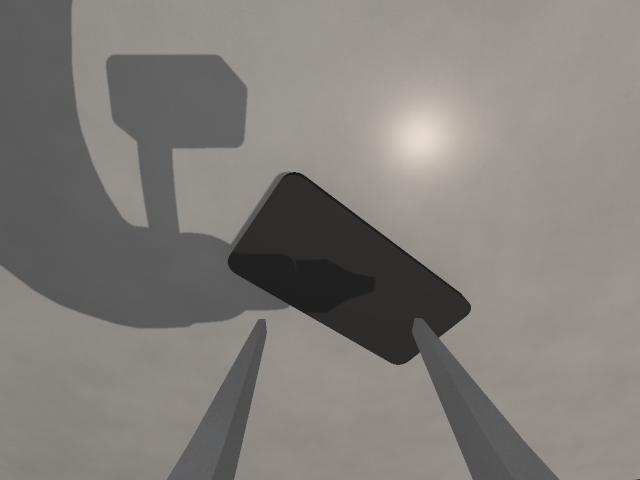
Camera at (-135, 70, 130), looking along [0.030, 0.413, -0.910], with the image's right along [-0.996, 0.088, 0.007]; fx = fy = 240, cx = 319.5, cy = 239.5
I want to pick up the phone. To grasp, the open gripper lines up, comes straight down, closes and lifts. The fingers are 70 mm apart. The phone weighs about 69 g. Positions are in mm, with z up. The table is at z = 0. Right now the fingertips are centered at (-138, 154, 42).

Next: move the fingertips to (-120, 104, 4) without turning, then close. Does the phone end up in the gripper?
No.

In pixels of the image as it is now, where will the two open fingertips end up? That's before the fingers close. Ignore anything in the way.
(230, 204) and (361, 203)

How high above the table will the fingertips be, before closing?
4 mm

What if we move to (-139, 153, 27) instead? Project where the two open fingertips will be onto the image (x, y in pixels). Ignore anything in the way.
(272, 301) and (404, 300)

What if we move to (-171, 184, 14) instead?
(334, 324) and (445, 323)

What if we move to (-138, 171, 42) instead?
(272, 350) and (410, 349)
